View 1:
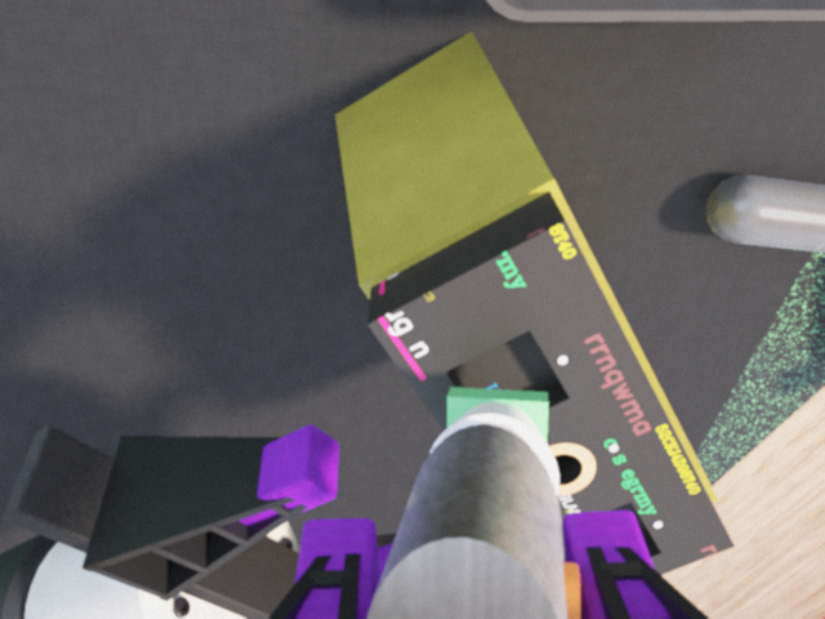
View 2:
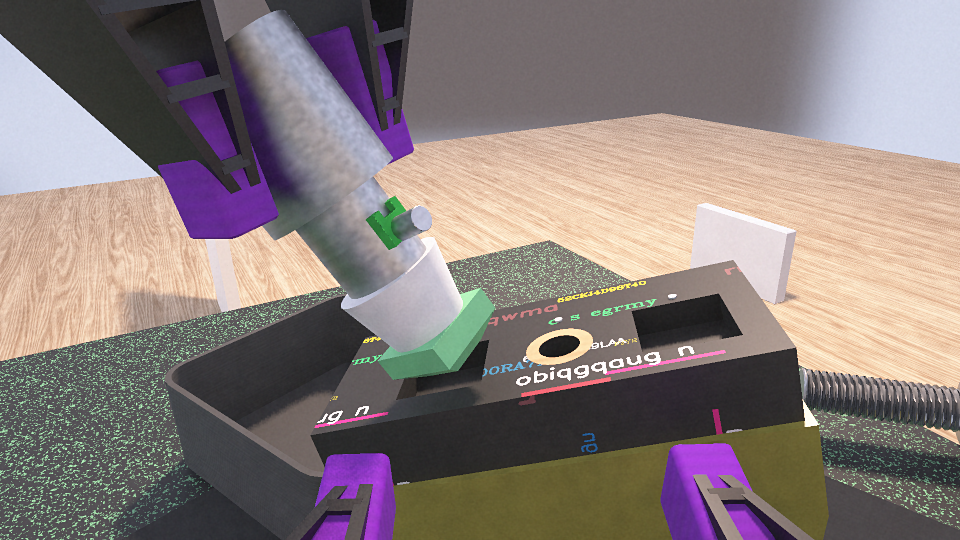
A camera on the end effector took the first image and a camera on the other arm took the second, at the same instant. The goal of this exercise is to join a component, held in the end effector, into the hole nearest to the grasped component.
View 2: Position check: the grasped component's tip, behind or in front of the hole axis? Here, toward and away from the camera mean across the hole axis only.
in front

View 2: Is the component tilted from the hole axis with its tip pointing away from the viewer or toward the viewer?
toward

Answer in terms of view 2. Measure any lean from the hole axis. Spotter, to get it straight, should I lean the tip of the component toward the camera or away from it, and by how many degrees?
Away from the camera, 4°

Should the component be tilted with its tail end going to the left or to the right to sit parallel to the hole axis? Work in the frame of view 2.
right

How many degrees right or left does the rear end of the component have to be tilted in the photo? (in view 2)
18° right.

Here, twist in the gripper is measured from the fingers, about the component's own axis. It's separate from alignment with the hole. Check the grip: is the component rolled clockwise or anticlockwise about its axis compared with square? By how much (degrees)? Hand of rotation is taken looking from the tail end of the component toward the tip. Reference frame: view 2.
1° clockwise

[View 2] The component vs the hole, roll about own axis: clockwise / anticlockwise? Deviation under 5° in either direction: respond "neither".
clockwise

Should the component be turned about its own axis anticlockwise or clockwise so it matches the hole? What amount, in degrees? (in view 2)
29° anticlockwise
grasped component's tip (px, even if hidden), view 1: (498, 427)
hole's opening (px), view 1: (508, 385)
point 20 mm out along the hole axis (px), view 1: (521, 444)
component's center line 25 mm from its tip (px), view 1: (491, 480)
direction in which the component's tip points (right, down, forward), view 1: [0.17, -0.23, 0.96]
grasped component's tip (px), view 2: (454, 357)
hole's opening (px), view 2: (444, 368)
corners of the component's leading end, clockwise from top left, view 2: (451, 345), (481, 339), (457, 370), (428, 376)
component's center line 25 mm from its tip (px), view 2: (387, 272)
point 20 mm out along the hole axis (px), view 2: (419, 294)
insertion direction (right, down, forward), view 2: [0.27, 0.90, 0.34]
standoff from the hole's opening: 5.3 mm
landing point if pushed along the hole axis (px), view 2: (461, 377)
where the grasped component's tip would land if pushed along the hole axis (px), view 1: (495, 412)
